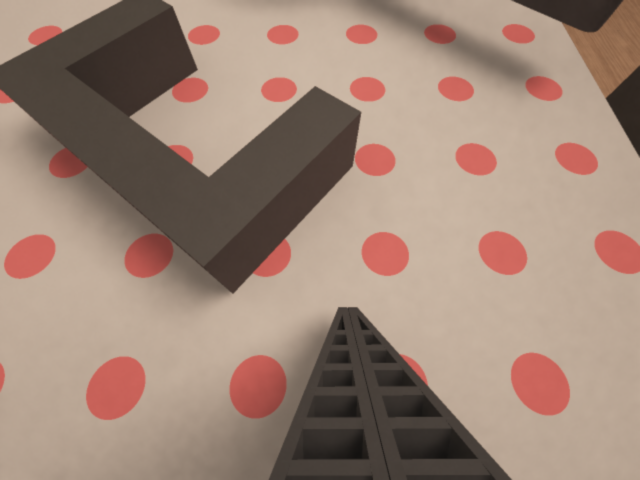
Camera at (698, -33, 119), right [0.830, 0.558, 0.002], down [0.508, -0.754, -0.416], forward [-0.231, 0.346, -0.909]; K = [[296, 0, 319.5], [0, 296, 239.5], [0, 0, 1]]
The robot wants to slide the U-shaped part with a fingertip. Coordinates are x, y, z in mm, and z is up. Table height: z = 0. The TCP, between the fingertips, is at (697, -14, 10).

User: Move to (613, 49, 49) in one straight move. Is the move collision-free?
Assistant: No
